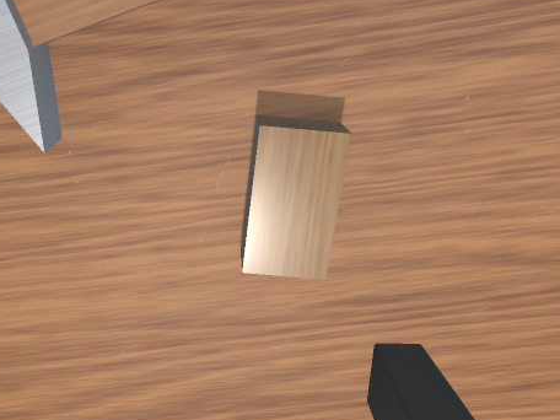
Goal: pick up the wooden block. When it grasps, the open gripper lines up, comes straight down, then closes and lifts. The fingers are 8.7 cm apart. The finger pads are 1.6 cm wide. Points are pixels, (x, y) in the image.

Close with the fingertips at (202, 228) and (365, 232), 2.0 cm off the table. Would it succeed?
Yes
